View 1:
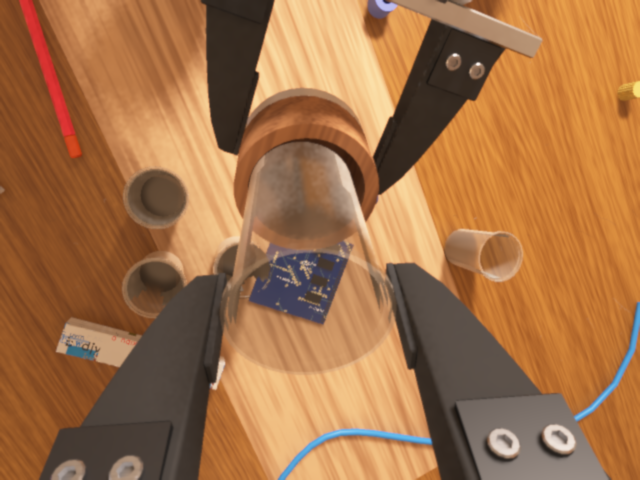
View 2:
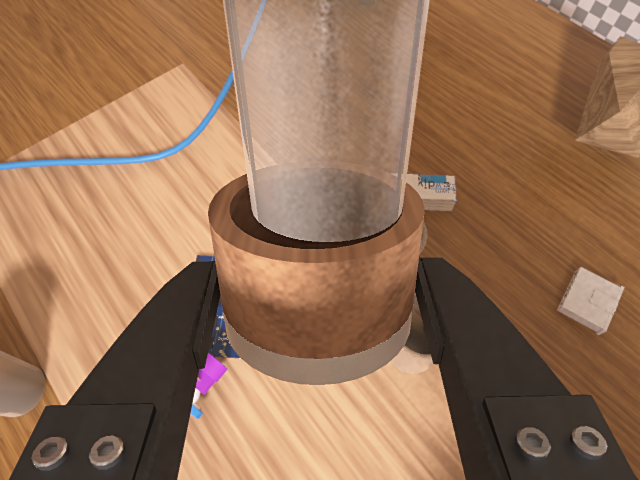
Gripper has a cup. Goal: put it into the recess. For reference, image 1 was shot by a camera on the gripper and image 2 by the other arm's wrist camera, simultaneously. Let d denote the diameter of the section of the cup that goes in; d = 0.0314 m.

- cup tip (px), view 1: [300, 189]
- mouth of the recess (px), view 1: [306, 192]
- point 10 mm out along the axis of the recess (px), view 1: [308, 210]
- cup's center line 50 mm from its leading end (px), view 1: [308, 302]
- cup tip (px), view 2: [326, 201]
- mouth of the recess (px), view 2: [316, 202]
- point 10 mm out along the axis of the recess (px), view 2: [315, 157]
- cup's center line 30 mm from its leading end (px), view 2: [326, 49]
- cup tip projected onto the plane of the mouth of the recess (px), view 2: [326, 204]
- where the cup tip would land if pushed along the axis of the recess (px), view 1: [300, 188]
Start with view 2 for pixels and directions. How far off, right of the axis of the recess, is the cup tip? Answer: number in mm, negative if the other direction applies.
2.3
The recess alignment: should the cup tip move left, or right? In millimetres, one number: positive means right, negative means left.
-2.3
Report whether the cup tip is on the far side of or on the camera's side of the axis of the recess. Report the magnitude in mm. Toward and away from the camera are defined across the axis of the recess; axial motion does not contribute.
camera's side, 0.9 mm
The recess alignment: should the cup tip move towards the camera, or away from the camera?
away
